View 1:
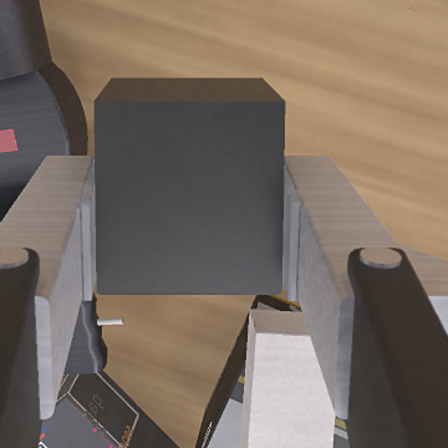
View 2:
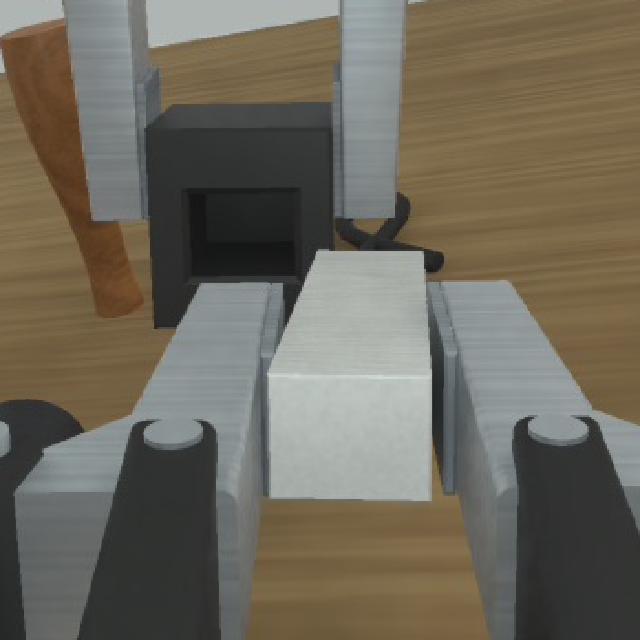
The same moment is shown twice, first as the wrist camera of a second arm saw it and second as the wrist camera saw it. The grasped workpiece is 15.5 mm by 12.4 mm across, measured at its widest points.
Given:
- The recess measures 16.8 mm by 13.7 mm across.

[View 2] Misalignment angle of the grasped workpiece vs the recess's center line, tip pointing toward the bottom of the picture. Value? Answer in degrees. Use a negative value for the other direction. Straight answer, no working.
3
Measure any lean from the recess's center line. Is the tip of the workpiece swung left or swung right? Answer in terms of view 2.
It's swung right.
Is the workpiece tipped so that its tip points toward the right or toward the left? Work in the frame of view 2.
Its tip points toward the right.
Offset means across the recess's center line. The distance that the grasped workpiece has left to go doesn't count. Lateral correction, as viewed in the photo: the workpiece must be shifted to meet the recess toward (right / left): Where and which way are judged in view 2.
Left
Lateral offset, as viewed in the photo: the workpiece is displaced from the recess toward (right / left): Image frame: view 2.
Right
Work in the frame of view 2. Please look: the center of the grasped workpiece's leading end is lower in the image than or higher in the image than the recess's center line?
Lower
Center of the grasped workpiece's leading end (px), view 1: (293, 322)
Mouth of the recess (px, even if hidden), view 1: (188, 258)
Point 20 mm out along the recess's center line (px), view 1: (188, 363)
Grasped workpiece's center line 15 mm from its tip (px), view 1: (287, 399)
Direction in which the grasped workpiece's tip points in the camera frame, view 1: [0.06, -1.00, -0.06]
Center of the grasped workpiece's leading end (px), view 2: (370, 291)
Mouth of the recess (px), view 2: (241, 236)
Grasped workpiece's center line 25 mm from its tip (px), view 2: (364, 336)
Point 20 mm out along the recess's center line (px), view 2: (230, 270)
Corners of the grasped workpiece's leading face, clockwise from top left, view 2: (318, 249), (423, 250), (423, 332), (318, 331)
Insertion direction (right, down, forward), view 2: [0.00, -0.19, 0.98]
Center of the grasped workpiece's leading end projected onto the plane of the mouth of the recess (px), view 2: (368, 265)
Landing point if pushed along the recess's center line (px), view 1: (295, 249)
